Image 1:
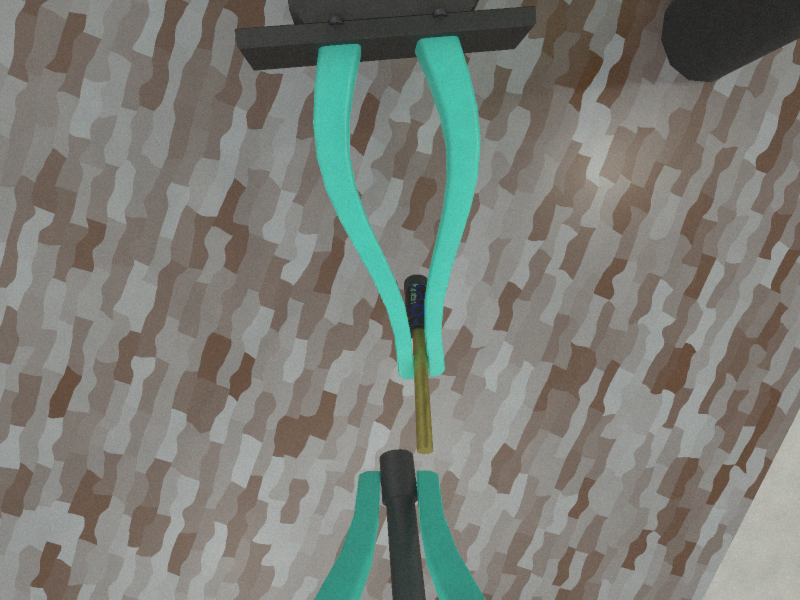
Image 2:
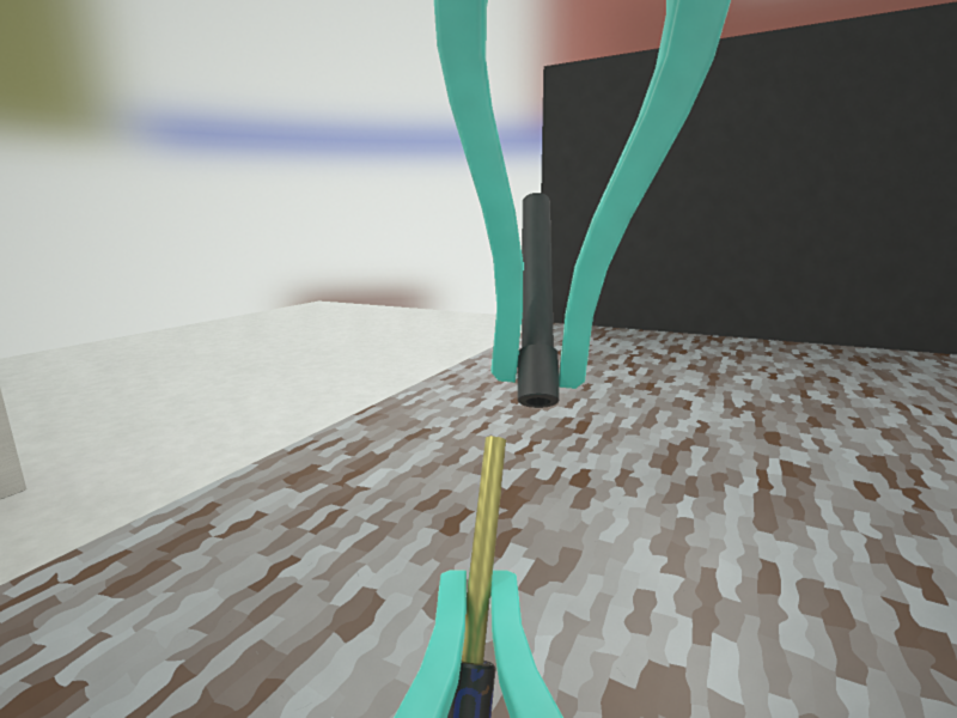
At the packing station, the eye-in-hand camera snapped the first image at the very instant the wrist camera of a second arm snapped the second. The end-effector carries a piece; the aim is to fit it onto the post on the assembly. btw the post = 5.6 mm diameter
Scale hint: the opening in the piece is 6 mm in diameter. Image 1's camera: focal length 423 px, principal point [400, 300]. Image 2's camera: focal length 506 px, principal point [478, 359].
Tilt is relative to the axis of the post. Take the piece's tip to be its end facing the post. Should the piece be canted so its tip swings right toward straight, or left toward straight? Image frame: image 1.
Right
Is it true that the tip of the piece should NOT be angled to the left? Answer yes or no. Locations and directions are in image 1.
yes
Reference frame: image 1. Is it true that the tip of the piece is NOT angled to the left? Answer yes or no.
no
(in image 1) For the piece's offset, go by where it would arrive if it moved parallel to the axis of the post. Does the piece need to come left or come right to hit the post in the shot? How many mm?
Right, 9.2 mm
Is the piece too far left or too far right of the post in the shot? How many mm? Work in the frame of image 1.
Left, 9.2 mm
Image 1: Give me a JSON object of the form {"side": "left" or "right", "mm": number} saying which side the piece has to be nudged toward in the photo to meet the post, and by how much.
{"side": "right", "mm": 9.2}
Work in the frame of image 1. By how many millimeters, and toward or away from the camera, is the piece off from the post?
13.3 mm toward the camera.
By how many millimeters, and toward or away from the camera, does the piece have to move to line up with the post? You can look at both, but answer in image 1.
13.3 mm away from the camera.
